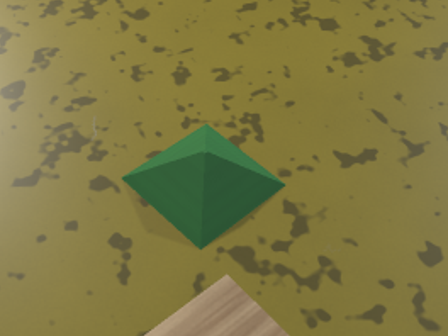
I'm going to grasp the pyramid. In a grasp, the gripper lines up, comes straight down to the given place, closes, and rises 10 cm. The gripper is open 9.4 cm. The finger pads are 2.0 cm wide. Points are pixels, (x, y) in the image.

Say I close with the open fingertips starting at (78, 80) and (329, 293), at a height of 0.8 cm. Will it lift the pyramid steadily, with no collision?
No
